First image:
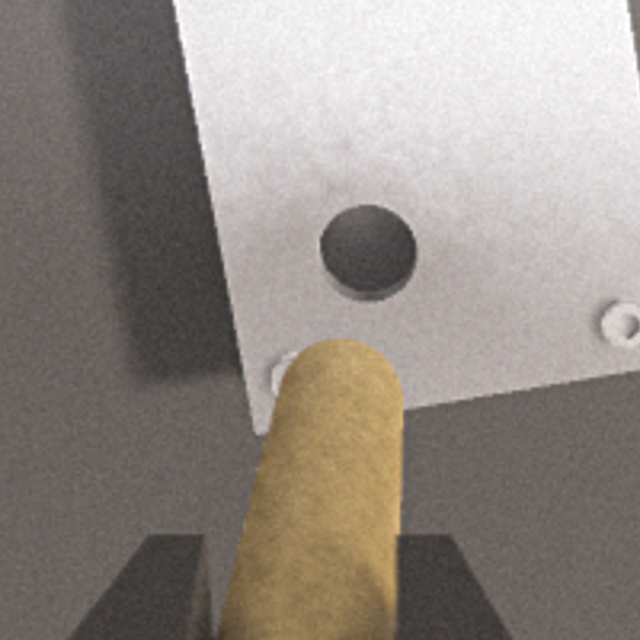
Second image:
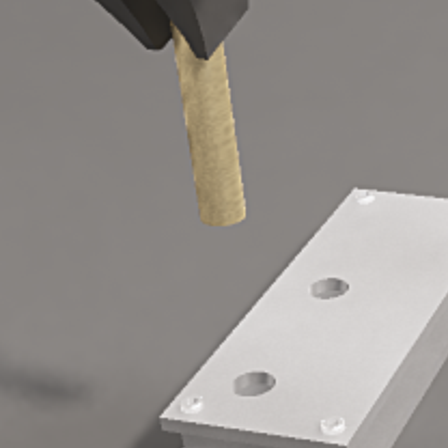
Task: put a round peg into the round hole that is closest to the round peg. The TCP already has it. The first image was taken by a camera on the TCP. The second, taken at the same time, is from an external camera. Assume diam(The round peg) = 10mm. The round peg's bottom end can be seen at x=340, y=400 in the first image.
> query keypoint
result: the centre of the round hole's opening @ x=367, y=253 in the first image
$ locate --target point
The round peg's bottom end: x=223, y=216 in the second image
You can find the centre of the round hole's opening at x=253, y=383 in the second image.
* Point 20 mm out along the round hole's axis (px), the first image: x=362, y=310
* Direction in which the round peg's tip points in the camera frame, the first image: [0.00, -0.06, 1.00]
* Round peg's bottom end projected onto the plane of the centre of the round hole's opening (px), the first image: x=356, y=249
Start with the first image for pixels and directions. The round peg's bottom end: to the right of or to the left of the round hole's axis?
Left
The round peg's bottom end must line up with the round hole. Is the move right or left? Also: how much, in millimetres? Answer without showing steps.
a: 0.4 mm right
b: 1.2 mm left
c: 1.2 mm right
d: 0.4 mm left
c
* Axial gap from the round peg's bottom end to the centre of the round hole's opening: 45.3 mm
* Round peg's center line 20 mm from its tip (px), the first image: x=327, y=494
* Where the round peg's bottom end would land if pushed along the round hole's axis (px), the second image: x=250, y=381
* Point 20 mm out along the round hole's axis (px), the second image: x=241, y=313
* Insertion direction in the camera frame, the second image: [0.01, 0.85, 0.52]
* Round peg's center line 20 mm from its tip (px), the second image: x=211, y=134
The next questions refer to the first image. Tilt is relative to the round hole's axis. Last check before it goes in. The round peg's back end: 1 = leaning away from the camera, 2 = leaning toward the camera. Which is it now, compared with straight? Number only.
2
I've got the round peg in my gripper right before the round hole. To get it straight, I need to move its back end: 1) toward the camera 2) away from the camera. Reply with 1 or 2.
2
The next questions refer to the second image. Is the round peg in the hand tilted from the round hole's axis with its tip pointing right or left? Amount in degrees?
Left, 1°
